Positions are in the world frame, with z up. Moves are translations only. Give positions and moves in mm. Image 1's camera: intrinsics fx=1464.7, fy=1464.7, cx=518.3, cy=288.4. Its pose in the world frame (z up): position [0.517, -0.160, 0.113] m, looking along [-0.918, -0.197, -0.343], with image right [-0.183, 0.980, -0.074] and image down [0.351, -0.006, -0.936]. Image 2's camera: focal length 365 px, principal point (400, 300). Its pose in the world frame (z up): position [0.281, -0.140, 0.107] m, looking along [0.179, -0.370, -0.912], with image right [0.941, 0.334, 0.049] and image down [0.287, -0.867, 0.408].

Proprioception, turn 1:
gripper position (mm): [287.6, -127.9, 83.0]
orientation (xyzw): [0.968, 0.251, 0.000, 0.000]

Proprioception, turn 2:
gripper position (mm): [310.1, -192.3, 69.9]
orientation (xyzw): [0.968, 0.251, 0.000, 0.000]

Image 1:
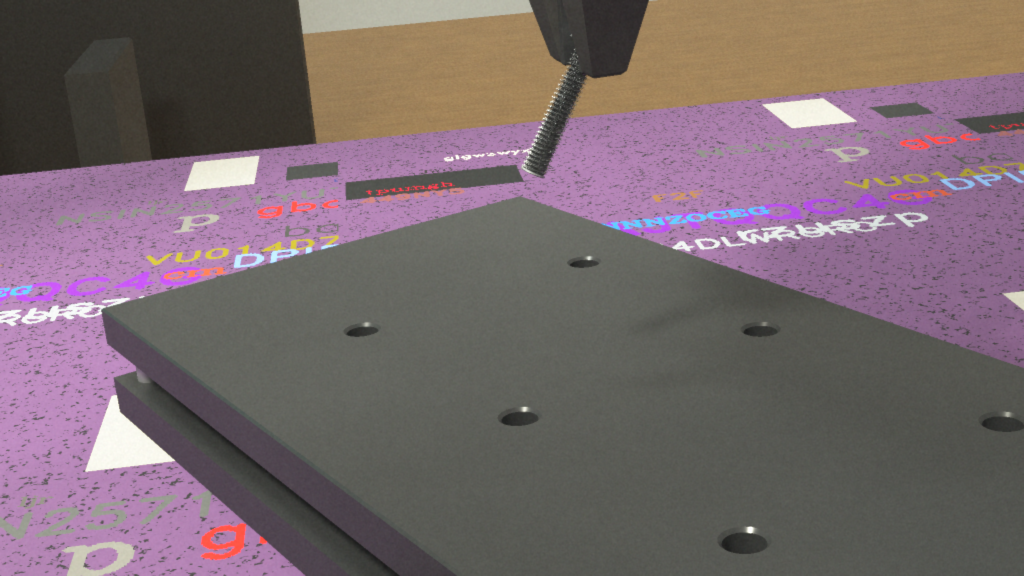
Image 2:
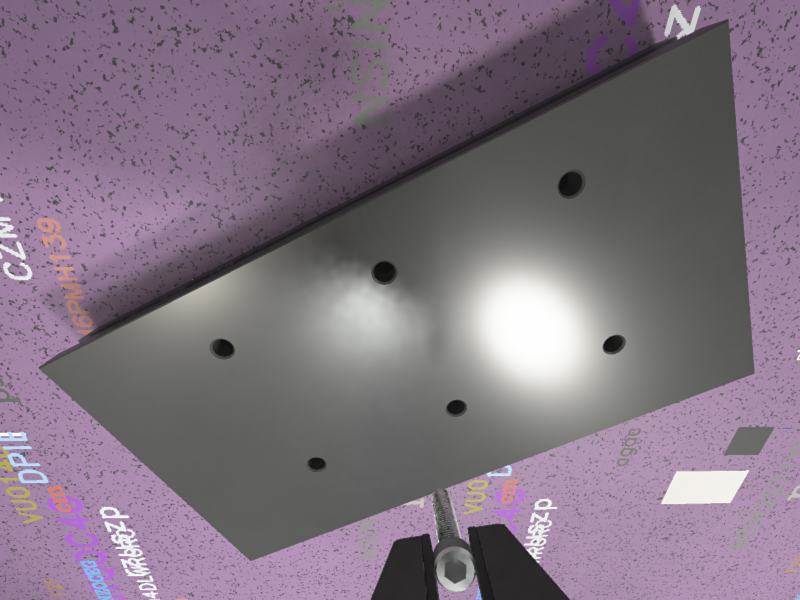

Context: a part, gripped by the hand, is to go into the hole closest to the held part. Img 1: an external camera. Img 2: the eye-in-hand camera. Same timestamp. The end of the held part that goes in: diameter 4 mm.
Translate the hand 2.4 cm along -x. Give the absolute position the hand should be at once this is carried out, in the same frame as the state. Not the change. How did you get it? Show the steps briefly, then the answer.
Now at [310.1, -192.3, 69.9]
Move by [-24.0, 0.0, 0.0]
x: 310.1 - 24.0 = 286.1
y: -192.3 + 0.0 = -192.3
z: 69.9 + 0.0 = 69.9
So: [286.1, -192.3, 69.9]
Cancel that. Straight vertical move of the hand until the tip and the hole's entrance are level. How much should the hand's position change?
[0.0, 0.0, -33.8]
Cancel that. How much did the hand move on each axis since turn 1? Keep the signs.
[22.5, -64.4, -13.1]
